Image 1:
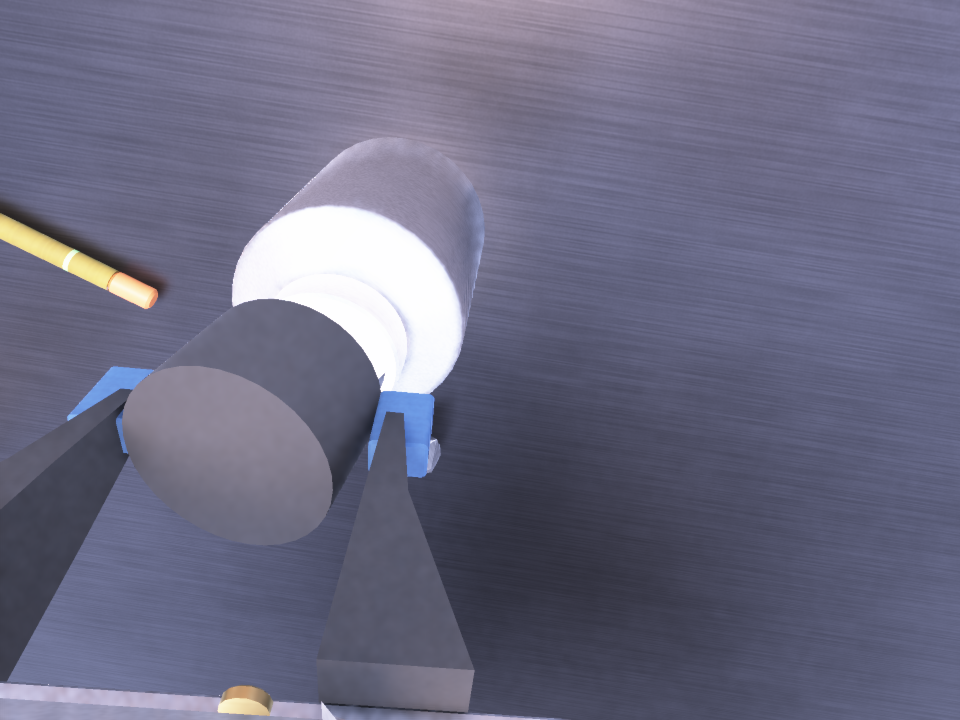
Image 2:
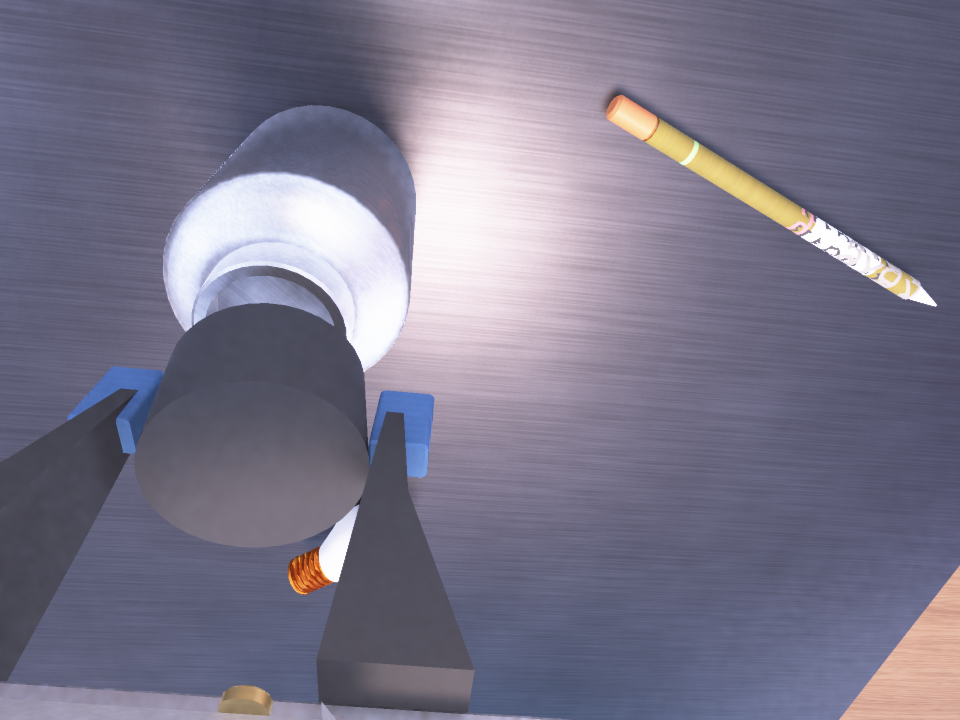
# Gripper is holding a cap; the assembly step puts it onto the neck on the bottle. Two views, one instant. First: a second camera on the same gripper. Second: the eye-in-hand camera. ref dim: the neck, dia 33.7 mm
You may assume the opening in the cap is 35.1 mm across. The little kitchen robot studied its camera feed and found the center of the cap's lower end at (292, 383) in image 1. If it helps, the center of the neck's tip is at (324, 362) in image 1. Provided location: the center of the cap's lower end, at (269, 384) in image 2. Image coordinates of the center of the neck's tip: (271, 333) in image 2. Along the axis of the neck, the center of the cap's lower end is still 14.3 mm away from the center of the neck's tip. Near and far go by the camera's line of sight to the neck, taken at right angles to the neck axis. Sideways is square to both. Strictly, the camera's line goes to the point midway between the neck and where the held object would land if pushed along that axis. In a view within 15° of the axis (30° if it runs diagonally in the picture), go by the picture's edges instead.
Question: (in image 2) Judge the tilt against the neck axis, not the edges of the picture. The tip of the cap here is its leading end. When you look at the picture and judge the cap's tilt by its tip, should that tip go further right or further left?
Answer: The tip should go further right.
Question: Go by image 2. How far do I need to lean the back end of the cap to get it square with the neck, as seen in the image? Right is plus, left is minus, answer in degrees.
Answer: -7°
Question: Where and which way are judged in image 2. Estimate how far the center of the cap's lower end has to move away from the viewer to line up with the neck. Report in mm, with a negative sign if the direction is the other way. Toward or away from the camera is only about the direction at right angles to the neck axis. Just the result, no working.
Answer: -2.4
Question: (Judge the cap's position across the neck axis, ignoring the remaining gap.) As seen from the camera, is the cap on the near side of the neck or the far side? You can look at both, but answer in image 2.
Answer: far
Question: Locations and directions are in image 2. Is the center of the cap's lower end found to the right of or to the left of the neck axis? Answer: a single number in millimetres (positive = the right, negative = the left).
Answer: 3.4
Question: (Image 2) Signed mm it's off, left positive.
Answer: -3.4 mm
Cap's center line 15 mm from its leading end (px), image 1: (256, 427)
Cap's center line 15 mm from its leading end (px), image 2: (262, 432)
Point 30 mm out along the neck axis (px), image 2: (236, 419)
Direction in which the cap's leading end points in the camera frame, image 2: [-0.17, -0.55, 0.82]
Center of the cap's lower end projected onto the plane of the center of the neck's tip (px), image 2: (283, 347)
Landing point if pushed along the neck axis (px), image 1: (313, 347)
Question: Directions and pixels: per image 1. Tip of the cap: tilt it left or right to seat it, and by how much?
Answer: Left by 6°
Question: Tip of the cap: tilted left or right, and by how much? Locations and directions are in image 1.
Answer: Right by 6°
